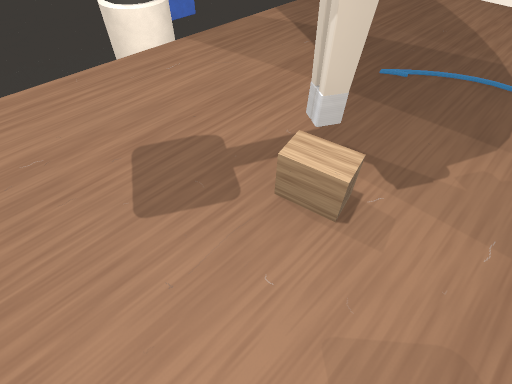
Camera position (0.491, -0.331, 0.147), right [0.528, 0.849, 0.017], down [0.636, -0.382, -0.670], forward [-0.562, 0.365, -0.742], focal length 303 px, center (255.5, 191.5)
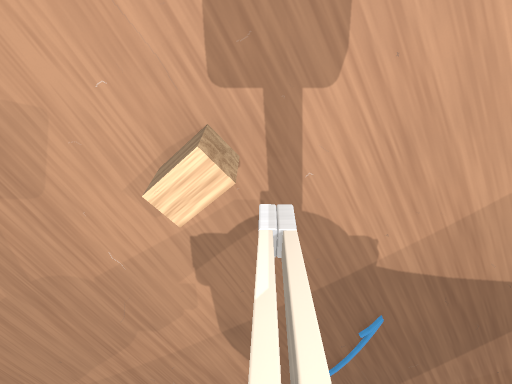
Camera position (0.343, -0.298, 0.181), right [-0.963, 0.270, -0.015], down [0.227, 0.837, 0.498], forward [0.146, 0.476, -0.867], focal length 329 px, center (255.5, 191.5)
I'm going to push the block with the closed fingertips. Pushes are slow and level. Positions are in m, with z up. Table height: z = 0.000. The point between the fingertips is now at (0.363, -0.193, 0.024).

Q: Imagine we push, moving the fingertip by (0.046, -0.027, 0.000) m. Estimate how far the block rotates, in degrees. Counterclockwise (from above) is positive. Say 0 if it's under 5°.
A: -36

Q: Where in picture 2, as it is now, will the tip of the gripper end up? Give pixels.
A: (183, 196)

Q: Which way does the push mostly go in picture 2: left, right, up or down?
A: left

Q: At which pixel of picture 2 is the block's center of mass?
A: (194, 175)

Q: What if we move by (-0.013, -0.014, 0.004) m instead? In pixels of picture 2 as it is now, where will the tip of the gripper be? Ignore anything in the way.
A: (292, 195)

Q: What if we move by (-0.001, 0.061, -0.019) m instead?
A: (296, 271)
